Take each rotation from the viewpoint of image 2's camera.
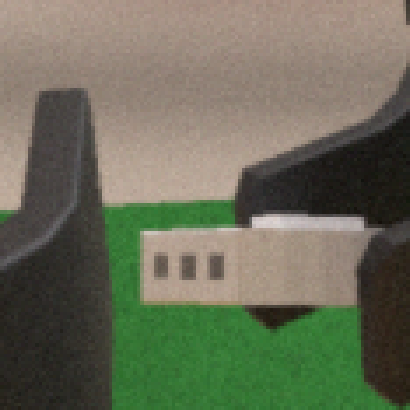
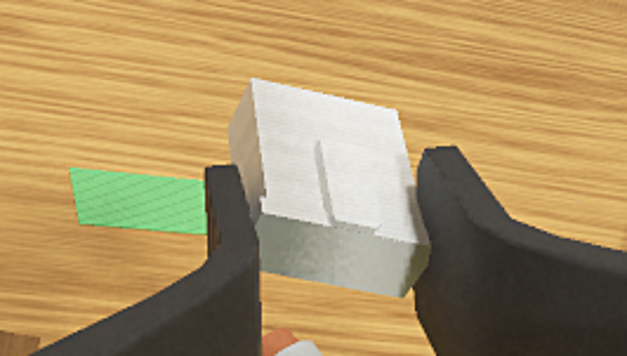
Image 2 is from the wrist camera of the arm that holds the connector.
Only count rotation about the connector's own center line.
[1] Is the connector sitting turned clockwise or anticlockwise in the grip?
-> Clockwise
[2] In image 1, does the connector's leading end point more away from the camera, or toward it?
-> Toward
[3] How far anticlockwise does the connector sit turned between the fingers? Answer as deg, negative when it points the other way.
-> -20
